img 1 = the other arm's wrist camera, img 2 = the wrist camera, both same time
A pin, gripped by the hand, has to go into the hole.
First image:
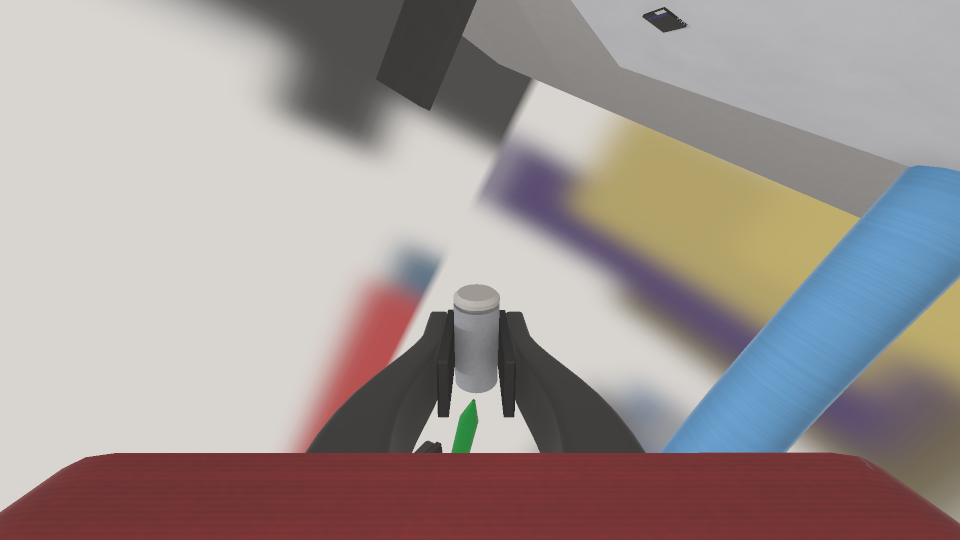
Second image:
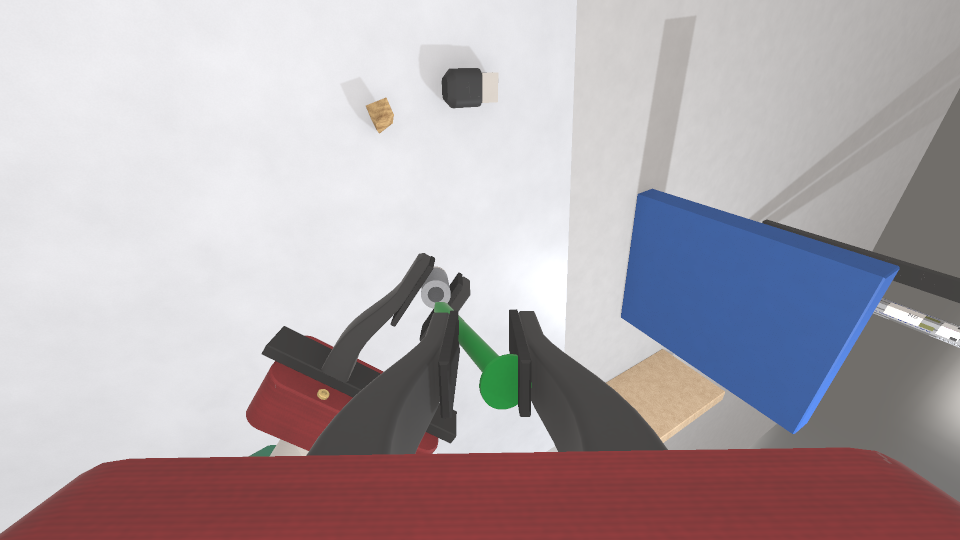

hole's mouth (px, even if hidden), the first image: (476, 378)
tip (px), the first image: (473, 400)
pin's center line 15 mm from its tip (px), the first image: (465, 432)
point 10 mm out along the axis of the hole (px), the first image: (476, 405)
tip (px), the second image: (436, 303)
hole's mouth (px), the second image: (435, 294)
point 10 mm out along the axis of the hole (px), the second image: (436, 302)
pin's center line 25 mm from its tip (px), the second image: (454, 323)
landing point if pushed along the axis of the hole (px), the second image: (435, 298)
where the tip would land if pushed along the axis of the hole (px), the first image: (473, 381)
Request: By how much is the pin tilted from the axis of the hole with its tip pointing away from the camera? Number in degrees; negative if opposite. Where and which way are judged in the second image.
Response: 1.2
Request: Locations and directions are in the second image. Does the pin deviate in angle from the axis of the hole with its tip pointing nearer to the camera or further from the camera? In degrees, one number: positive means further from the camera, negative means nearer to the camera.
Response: 1.2
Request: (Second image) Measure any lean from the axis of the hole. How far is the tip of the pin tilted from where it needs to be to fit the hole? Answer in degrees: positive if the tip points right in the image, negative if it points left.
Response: -12.8°
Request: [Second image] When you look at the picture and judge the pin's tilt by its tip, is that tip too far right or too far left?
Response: The tip is too far left.
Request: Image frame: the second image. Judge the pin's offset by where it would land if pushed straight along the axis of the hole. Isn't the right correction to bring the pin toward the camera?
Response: Yes
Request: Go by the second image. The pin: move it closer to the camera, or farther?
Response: Closer
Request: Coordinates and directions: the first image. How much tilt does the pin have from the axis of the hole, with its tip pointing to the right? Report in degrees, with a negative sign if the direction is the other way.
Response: 9.8
